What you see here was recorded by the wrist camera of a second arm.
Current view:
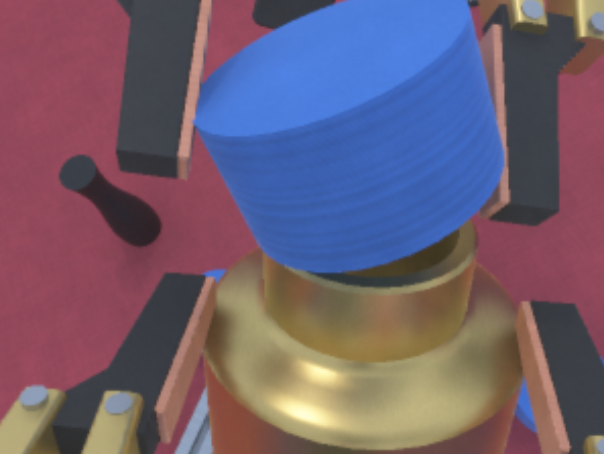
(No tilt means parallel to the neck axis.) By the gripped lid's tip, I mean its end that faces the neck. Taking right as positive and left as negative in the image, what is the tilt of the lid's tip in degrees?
21°
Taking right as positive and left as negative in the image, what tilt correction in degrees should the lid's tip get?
-21°
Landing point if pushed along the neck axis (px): (369, 232)
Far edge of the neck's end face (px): (373, 174)
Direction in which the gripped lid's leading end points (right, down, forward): [0.36, 0.77, 0.53]
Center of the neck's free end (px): (370, 223)
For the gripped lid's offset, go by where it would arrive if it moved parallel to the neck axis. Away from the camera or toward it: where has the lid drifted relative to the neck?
Toward it
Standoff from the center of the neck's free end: 11 mm
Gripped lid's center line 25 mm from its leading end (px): (329, 70)
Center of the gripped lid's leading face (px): (372, 183)
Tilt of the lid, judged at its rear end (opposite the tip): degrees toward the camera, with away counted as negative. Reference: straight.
5°
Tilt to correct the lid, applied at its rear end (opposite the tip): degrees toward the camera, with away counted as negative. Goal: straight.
-5°
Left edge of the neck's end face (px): (268, 215)
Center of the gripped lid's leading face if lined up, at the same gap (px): (373, 175)
